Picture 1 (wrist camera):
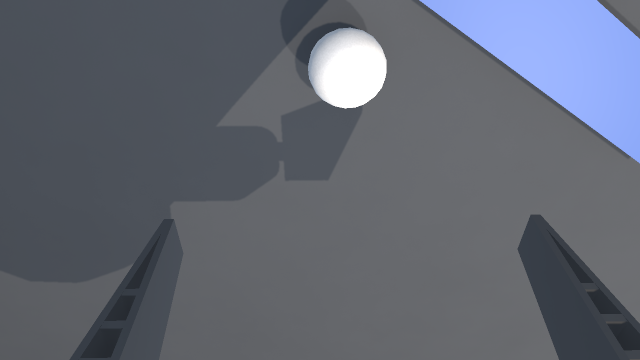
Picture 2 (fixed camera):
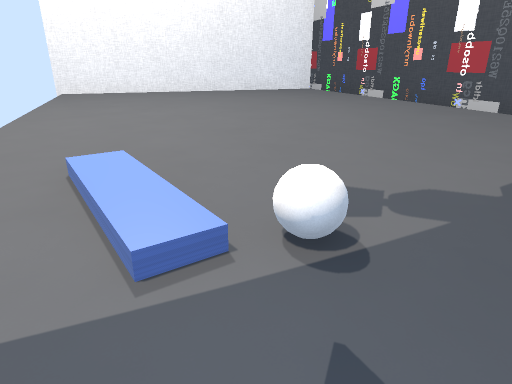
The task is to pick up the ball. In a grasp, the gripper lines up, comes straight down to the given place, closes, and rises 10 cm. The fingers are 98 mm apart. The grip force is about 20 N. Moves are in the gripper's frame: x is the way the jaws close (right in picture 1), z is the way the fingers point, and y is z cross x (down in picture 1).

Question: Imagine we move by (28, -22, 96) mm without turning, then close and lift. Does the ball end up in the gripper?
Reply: No.

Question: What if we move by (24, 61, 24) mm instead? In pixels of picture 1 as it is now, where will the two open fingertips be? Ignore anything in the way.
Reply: (281, 298) and (523, 295)

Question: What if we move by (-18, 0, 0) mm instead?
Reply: (114, 237) and (460, 233)
